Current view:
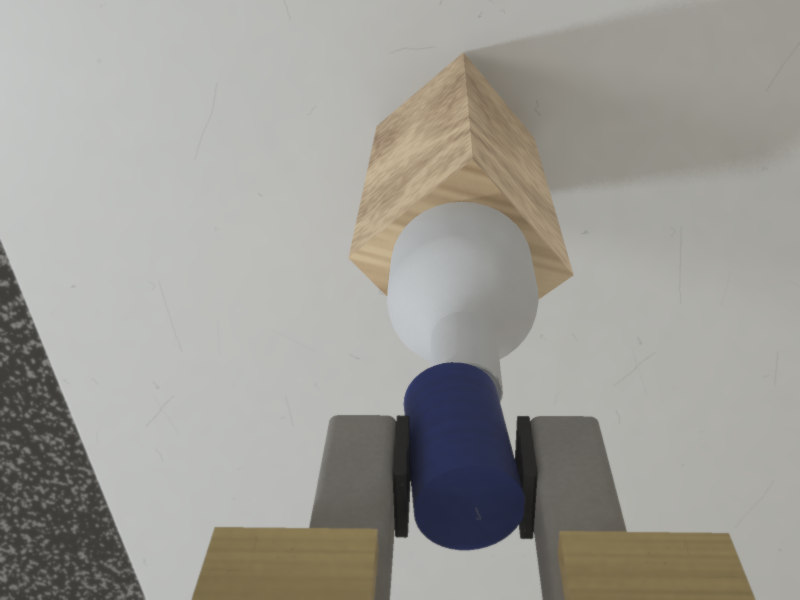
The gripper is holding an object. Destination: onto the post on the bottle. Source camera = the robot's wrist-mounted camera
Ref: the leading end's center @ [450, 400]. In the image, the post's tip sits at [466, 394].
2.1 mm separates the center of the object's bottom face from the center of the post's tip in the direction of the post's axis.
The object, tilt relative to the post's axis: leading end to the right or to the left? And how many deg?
Left, 5.5 deg

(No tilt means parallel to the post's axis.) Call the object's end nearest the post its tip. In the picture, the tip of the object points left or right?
left

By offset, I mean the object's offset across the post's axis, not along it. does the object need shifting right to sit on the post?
yes

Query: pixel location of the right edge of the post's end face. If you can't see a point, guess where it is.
[502, 393]

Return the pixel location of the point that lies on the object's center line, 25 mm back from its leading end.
[468, 500]

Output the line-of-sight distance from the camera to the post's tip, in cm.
15.1 cm

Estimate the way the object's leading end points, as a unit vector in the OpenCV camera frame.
[-0.05, -0.49, 0.87]

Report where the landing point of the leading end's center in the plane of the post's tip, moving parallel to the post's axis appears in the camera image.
[450, 393]

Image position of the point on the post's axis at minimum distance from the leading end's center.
[466, 401]
